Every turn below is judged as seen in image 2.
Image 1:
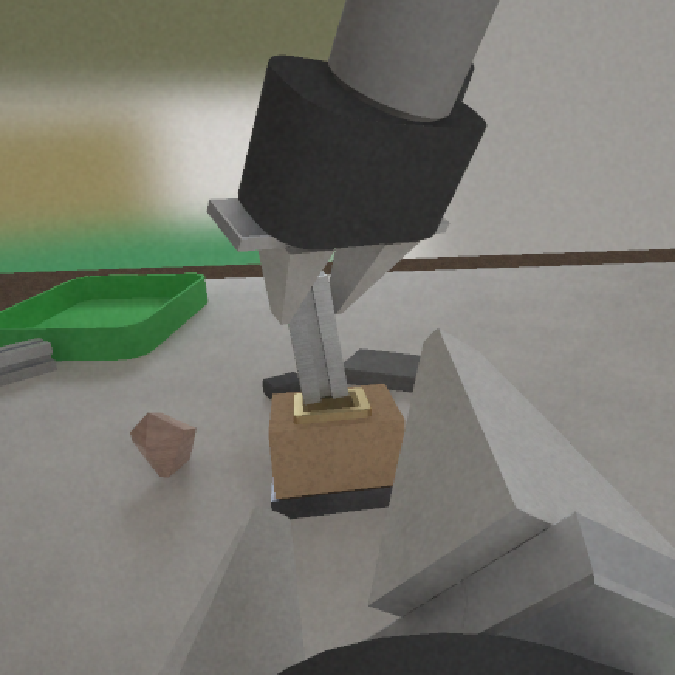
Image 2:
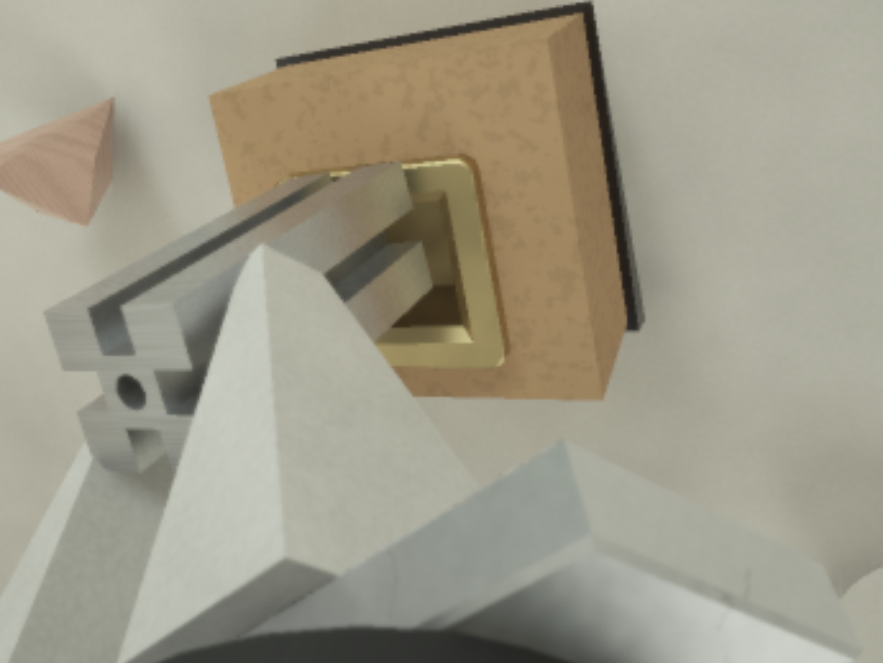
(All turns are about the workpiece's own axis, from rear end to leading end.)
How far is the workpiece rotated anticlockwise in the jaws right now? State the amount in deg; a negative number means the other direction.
-31
